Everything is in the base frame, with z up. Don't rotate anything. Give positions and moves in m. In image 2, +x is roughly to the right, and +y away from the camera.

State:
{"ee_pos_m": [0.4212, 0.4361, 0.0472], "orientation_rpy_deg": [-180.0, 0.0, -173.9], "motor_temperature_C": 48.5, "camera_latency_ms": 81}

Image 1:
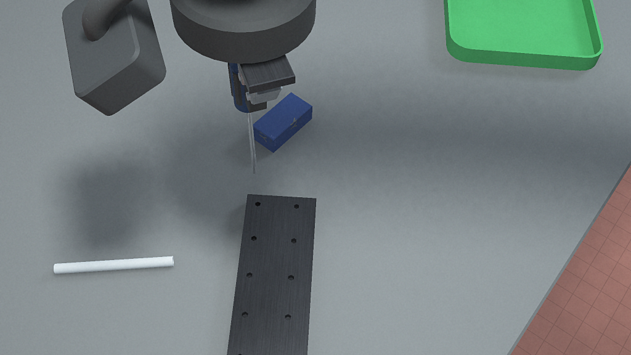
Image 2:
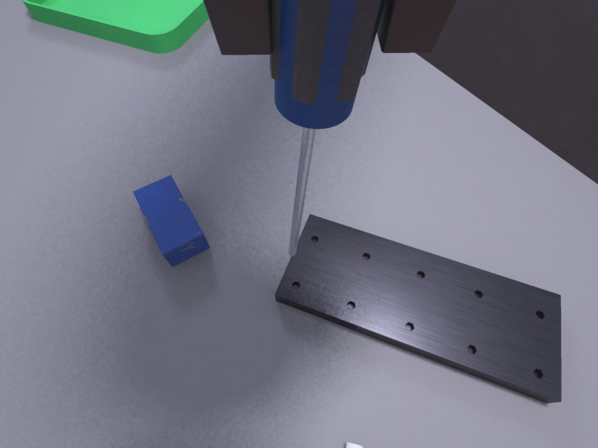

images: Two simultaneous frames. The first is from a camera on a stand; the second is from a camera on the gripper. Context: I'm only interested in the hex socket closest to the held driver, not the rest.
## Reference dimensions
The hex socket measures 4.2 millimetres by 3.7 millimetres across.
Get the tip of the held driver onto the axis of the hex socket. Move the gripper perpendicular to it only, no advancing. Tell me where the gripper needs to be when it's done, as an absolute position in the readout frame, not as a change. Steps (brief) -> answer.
Now at [0.4212, 0.4361, 0.0472]
Move by [0.0015, 0.0006, 0.0000]
x: 0.4212 + 0.0015 = 0.4227
y: 0.4361 + 0.0006 = 0.4367
z: 0.0472 + 0.0000 = 0.0472
Final answer: [0.4227, 0.4367, 0.0472]
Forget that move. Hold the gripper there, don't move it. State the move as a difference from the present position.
[0.0000, 0.0000, 0.0000]
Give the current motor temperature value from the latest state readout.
48.5 C
